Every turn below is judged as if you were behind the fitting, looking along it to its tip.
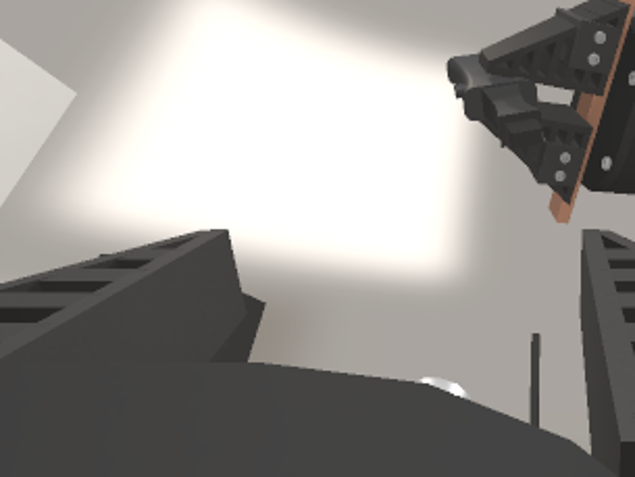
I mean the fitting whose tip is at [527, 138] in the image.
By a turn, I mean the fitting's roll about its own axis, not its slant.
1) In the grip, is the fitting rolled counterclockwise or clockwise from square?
Clockwise
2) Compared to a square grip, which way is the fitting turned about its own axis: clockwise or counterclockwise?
Clockwise
